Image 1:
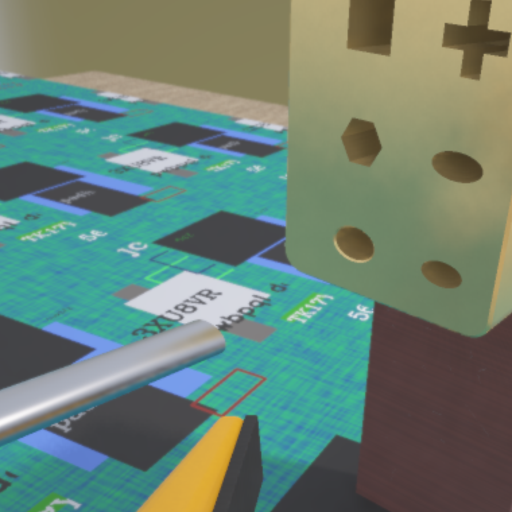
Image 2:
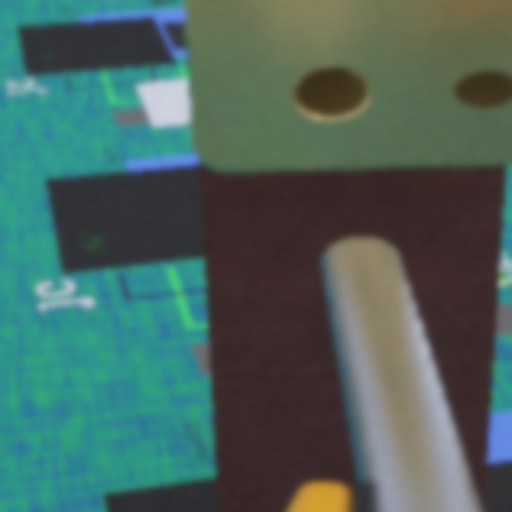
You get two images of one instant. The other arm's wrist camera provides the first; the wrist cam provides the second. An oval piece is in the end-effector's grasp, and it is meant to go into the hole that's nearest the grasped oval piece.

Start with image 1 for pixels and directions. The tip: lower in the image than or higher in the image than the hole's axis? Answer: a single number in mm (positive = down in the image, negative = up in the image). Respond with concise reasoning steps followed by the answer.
Tip at (208, 336), hole at (353, 244)
Gap along the axis ≈ 44.9 mm
Pushed straight in, it lands at (352, 265)
Its miss has a component of 19.2 px down in the image
Scale that way ≈ 4.39 px/mm
Offset = 19.2 / 4.39 = 4.4 mm
Final answer: 4.4
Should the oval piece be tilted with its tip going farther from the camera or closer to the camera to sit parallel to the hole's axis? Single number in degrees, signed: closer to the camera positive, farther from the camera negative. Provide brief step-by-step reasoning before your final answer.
If it were straight, the oval piece would be seen about 54° from end-on
It's seen about 51° from end-on
Its back end leans 54 - 51 = 3° closer to the camera, so its tip points farther from the camera
Final answer: 3
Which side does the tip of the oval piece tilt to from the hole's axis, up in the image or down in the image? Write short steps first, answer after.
Tip at (208, 336)
30 mm back along its center line: (60, 394)
If it were straight, that would be at (62, 408)
The difference has a component of 13.4 px up in the image
At about 6.66 px/mm, that's 13.4 / 6.66 = 2.0 mm
Its back end leans asin(2.0 / 30) = 4° that way, so its tip points down in the image
Final answer: down
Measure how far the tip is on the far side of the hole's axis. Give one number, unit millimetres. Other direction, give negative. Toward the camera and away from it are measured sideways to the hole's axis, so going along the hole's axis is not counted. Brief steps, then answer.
Image 1: tip at (208, 336), hole at (353, 244)
Image 2: tip at (360, 260), hole at (331, 93)
Let g be the gap along the axis, d the offset away from image 1's camera, and s the offset downward in image 1
s ≈ 4.4 mm
In image 1 it looks 31.2 mm out along the axis: 0.64 g + 0.76 d - 0.02 s = 31.2
In image 2 it looks -0.9 mm across the axis (right is positive): -0.91 d + 0.42 s = -0.9
Solving: g = 45.3 mm, d = 3.0 mm
Final answer: 3.0
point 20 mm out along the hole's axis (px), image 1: (296, 270)
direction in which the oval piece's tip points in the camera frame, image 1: [0.57, -0.29, 0.77]
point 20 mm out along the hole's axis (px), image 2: (342, 143)
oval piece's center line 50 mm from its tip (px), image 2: (413, 473)
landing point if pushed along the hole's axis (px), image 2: (332, 128)
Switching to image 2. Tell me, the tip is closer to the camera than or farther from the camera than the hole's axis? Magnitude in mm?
farther, 5.3 mm
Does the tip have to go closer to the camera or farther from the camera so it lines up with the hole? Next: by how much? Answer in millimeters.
closer, 5.3 mm
